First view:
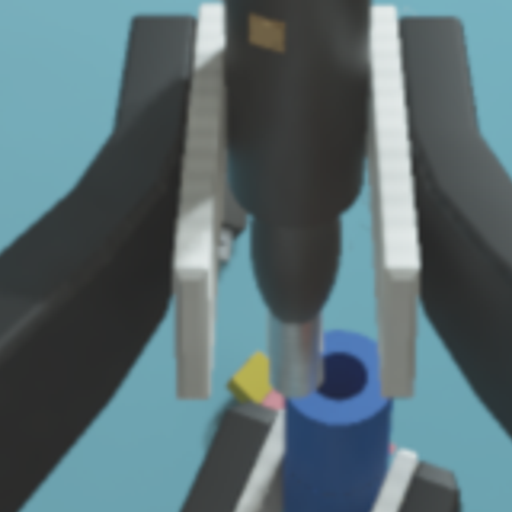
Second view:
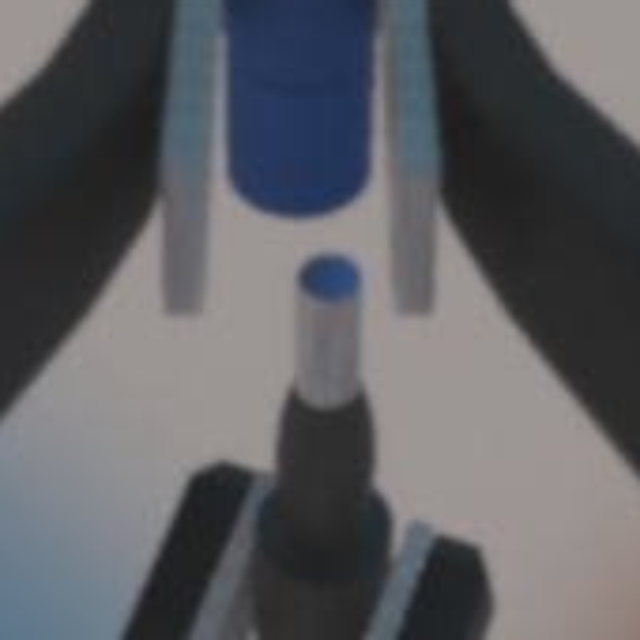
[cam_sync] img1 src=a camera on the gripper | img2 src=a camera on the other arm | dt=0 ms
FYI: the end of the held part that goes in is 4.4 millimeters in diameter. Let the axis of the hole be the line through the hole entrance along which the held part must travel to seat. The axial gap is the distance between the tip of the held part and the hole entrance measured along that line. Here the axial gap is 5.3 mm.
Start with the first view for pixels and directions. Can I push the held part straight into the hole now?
No. Shift the held part 3.7 mm right and 3.7 mm away from the camera. Then slide it straight in.
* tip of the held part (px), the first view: (294, 377)
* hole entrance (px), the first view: (339, 376)
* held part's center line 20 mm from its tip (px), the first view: (296, 226)
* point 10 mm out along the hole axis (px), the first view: (341, 306)
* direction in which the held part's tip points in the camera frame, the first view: [-0.05, 0.69, 0.72]
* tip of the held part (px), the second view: (329, 277)
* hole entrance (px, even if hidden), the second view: (299, 166)
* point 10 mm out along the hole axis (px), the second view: (298, 271)
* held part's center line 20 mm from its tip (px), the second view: (325, 472)
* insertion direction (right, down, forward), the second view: [0.04, -0.78, -0.62]
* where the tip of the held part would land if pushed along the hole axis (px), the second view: (331, 220)
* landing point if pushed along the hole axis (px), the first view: (294, 413)
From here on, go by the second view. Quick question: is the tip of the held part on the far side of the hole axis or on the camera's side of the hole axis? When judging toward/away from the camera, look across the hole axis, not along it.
camera's side
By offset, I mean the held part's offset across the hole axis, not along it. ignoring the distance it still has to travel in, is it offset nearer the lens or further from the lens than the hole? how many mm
nearer the lens, 4.8 mm
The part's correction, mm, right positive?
-2.1 mm
